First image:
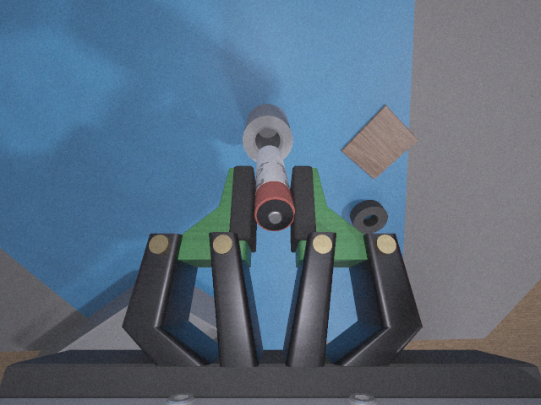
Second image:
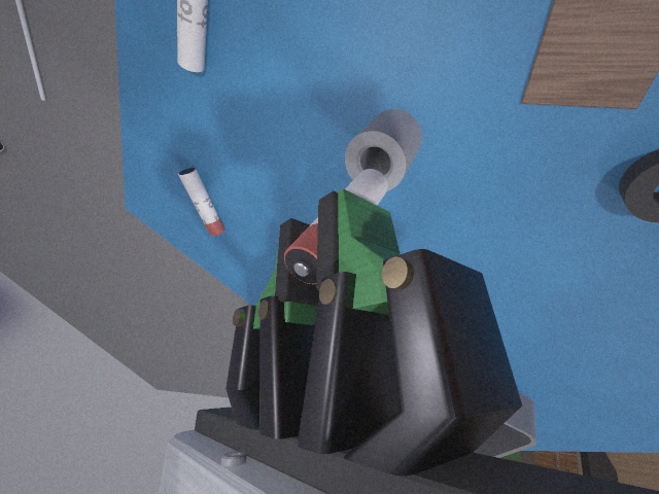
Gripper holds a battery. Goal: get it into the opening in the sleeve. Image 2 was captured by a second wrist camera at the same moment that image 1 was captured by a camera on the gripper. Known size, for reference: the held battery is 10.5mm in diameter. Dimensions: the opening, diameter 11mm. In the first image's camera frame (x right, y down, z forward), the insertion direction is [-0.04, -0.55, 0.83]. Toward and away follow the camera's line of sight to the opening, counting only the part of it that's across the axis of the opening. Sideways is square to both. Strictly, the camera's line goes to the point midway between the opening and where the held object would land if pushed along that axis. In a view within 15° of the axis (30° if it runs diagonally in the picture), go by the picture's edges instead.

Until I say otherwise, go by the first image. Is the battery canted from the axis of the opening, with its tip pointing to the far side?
Yes
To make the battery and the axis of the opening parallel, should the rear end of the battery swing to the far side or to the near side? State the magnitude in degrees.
Far side, 3°
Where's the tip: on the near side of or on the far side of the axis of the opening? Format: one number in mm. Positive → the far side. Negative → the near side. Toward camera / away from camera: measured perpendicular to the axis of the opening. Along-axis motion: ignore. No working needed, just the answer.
3.6
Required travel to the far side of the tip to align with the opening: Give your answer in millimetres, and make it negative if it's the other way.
-3.6
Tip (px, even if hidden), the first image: [269, 157]
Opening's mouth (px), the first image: [267, 141]
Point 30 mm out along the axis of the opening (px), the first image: [268, 171]
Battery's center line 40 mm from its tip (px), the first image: [274, 207]
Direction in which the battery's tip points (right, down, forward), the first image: [-0.06, -0.51, 0.86]
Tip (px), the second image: [372, 184]
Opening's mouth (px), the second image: [374, 163]
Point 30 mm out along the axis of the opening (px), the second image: [338, 209]
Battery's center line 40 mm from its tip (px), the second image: [312, 256]
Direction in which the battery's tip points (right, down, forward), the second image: [0.43, -0.57, 0.70]
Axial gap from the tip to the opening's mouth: 9.5 mm
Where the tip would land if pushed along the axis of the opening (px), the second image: [381, 171]
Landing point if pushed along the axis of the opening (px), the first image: [269, 149]
